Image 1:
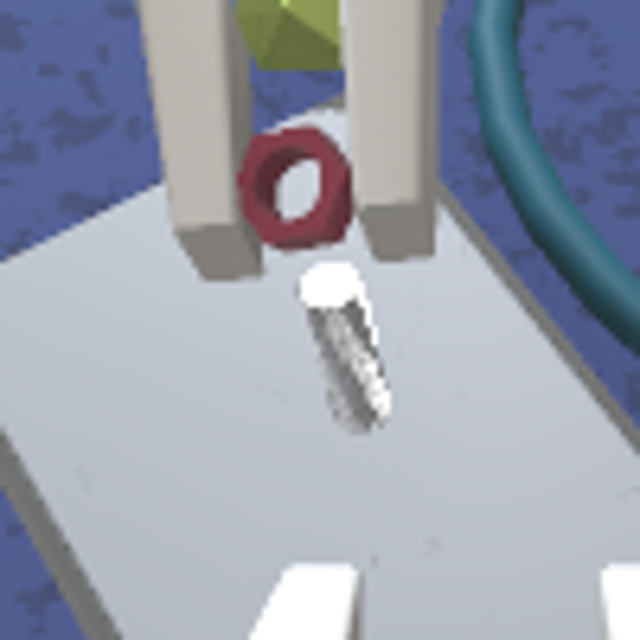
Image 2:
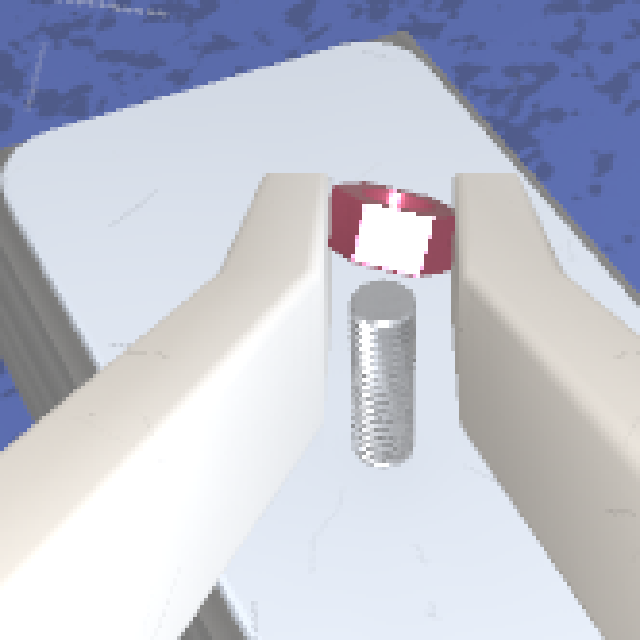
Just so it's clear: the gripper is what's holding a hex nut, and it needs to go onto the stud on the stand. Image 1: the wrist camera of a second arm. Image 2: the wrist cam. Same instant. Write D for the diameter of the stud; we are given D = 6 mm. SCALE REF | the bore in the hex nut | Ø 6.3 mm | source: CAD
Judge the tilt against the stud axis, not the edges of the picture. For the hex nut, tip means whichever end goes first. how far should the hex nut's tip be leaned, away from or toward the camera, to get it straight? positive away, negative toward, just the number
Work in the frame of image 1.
-27°
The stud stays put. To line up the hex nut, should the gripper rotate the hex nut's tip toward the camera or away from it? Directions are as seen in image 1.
Rotate the tip 27° toward the camera.
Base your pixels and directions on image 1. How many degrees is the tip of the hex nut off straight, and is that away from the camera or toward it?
27°, away from the camera
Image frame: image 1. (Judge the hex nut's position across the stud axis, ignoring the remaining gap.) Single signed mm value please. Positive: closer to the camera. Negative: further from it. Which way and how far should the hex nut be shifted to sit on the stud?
3.4
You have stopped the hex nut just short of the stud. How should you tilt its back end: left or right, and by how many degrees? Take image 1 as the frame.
Right, 18°
